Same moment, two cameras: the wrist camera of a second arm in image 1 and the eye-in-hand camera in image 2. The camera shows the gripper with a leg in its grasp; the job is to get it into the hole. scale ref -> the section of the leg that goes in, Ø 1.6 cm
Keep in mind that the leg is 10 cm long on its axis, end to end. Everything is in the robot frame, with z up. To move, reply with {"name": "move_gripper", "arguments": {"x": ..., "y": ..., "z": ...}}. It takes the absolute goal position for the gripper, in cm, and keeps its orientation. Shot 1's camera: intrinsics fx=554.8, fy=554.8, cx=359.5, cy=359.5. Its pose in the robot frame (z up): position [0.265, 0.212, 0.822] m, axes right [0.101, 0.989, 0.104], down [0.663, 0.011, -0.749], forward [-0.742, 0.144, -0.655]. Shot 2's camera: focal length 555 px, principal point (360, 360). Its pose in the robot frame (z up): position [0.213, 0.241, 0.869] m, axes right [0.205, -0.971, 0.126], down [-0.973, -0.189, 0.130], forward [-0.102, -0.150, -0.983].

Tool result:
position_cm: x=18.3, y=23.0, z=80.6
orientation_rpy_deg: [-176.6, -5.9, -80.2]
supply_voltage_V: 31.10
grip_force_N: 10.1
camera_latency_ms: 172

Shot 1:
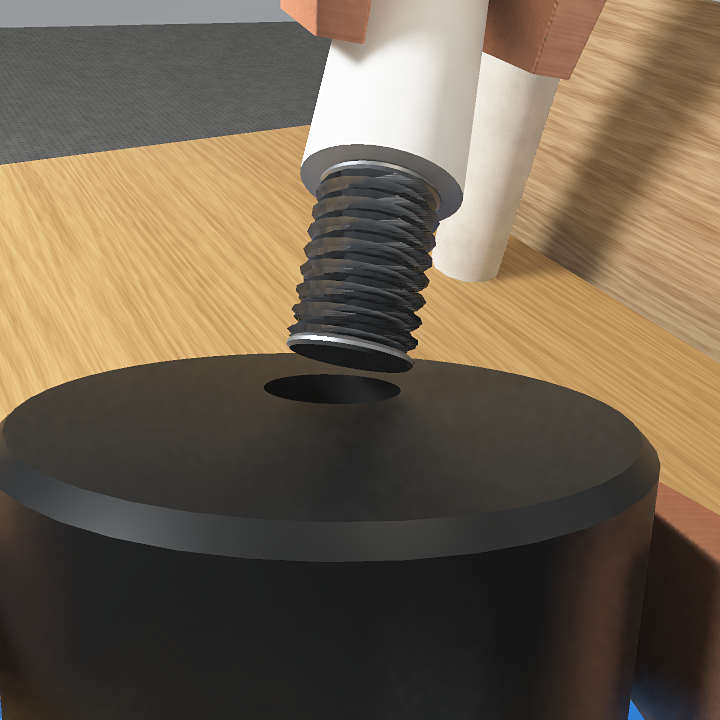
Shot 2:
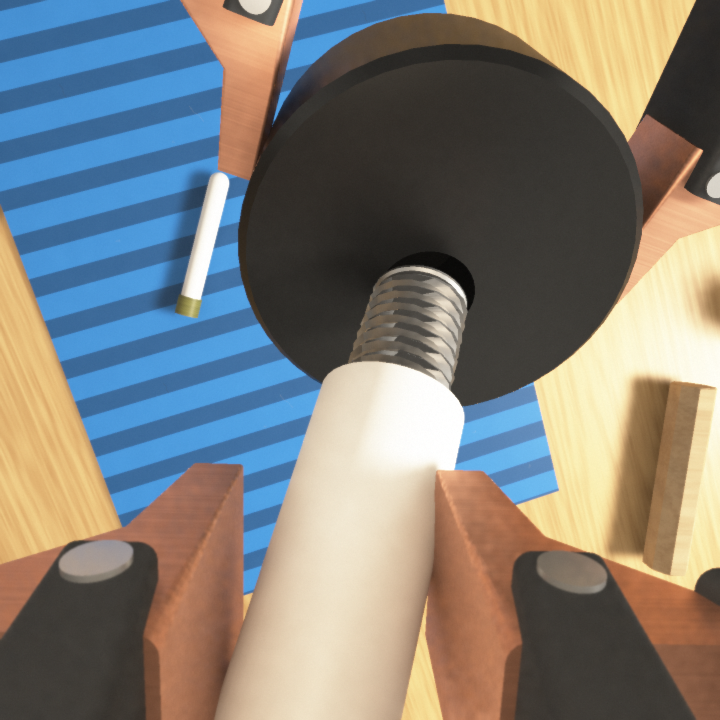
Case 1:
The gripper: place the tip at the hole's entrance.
{"name": "move_gripper", "arguments": {"x": 18.4, "y": 22.8, "z": 80.2}}
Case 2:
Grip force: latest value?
10.1 N
